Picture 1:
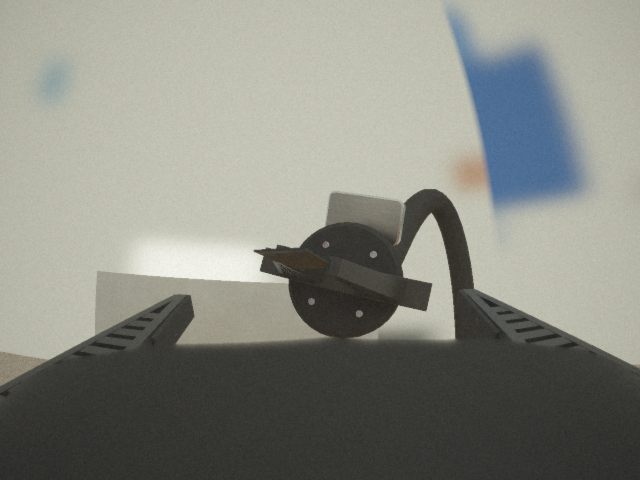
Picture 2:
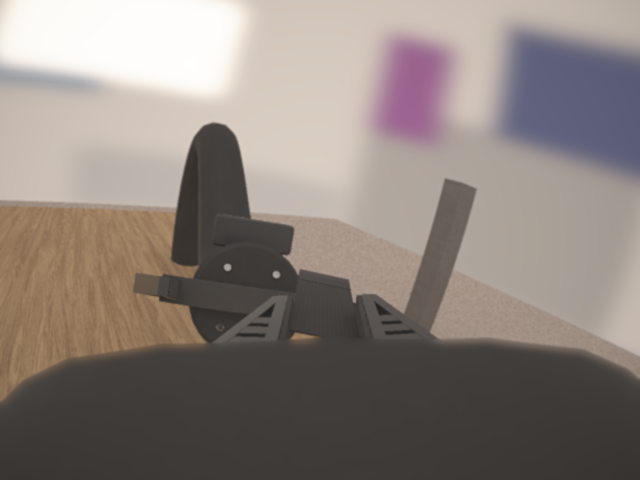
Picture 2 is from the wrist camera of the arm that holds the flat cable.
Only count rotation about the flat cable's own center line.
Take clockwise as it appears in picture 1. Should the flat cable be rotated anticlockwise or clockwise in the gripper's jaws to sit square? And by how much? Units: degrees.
clockwise, 14 deg
